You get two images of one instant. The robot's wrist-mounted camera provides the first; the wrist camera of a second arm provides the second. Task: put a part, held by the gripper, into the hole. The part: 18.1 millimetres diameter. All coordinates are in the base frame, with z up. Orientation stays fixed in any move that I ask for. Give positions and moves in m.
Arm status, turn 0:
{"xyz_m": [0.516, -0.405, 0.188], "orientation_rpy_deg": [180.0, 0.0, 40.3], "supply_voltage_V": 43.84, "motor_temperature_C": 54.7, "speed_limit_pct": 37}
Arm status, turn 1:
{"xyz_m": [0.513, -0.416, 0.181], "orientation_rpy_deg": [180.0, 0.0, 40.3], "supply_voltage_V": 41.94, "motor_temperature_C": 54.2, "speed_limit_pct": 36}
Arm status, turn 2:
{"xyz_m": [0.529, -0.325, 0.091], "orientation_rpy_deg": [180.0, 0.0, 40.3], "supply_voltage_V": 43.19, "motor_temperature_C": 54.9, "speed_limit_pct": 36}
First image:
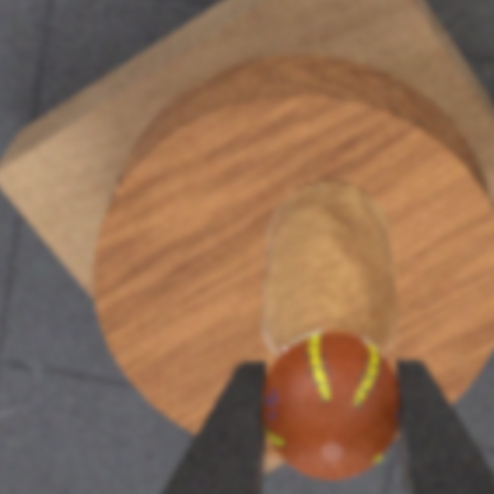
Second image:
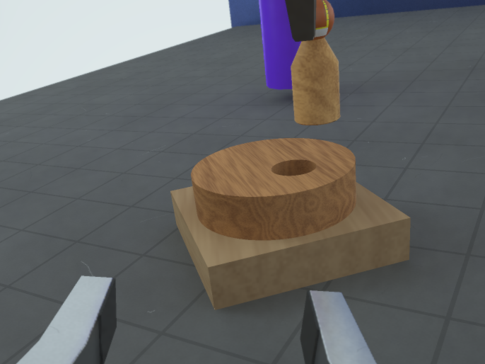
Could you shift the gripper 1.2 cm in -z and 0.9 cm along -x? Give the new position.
[0.520, -0.325, 0.079]
